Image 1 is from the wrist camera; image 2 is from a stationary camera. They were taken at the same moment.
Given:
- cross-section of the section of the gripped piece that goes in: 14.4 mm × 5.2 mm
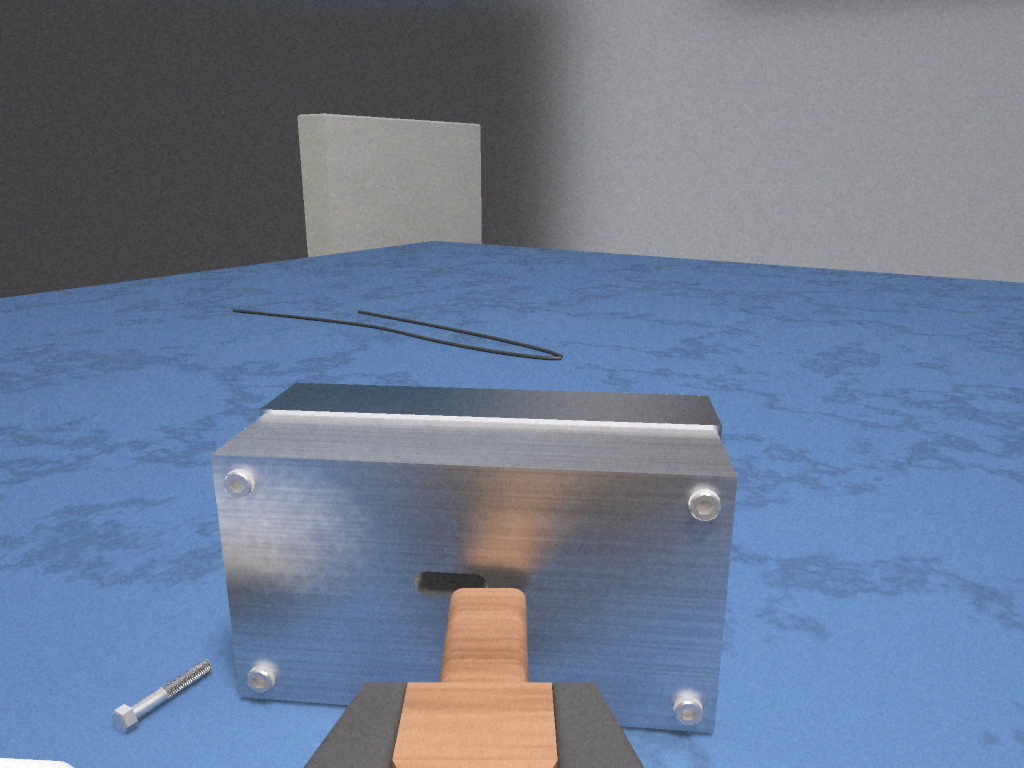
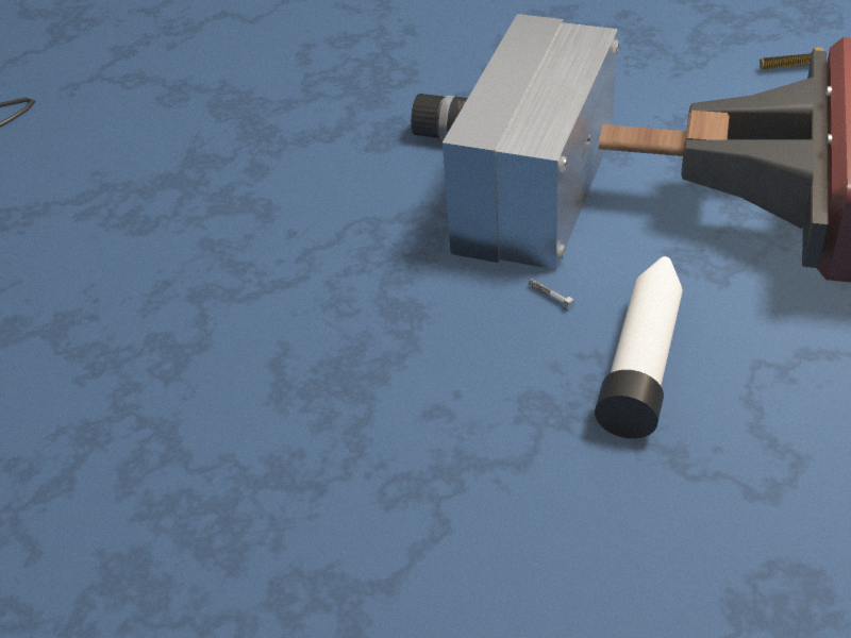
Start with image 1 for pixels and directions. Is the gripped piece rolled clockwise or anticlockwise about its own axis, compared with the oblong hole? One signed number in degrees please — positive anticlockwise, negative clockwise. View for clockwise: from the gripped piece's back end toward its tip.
0
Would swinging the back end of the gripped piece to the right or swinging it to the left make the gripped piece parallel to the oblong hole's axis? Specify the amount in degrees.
Left, 6 deg
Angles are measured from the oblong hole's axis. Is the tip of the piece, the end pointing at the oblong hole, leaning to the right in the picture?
No
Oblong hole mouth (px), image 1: (451, 585)
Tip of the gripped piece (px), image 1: (488, 600)
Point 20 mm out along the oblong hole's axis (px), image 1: (429, 647)
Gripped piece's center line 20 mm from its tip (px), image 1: (484, 668)
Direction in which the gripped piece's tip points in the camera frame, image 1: [0.00, -0.28, 0.96]
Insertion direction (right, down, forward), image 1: [0.11, -0.28, 0.95]
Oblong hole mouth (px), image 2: (586, 145)
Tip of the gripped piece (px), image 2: (600, 136)
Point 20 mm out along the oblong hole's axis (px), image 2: (633, 152)
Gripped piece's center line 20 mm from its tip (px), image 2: (648, 140)
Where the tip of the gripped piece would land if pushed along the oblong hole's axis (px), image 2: (591, 135)
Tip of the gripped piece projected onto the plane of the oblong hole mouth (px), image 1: (491, 588)
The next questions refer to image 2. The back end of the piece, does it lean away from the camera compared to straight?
Yes
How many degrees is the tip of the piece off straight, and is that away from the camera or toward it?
5°, toward the camera
